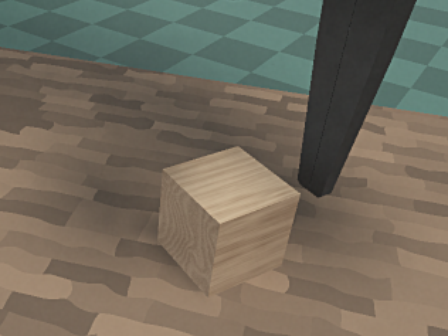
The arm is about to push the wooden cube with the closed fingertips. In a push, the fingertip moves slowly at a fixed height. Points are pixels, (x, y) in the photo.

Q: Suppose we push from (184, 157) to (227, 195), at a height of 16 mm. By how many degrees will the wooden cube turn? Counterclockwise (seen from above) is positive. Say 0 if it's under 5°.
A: -16
